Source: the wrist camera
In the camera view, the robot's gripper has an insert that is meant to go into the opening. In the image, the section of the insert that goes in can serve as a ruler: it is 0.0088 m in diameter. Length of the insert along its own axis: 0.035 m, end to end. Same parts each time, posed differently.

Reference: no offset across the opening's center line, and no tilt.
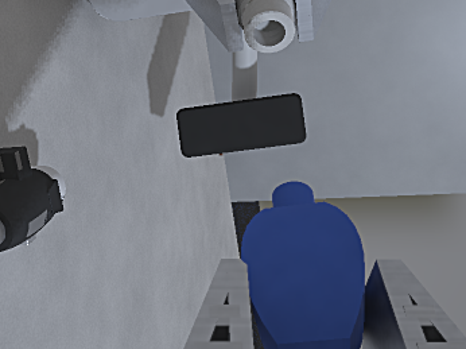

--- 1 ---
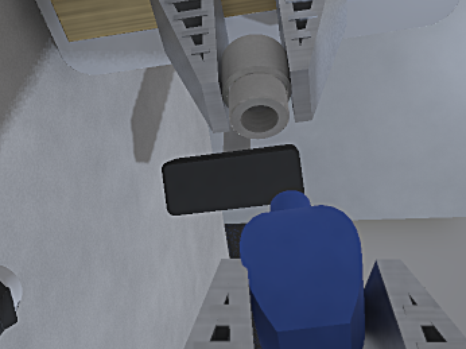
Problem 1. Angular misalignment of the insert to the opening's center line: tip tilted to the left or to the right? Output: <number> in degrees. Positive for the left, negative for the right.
1.5

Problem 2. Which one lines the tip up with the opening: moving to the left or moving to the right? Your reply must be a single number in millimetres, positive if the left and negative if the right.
4.6

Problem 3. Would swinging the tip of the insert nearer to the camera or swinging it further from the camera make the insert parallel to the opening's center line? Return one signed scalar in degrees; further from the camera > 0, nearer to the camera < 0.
-9.4

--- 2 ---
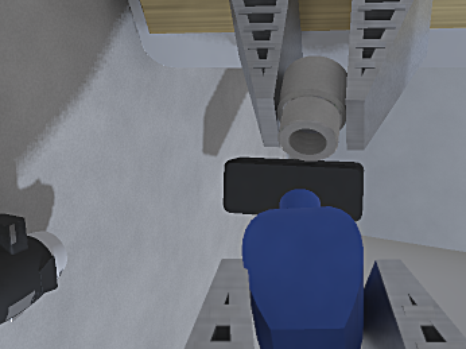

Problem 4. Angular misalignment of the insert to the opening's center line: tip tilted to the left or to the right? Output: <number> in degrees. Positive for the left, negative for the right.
7.9

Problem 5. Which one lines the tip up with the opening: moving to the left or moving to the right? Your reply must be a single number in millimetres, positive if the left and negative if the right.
0.1

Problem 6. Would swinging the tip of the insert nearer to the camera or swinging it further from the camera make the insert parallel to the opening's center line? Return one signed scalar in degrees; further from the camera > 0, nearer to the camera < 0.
-9.0
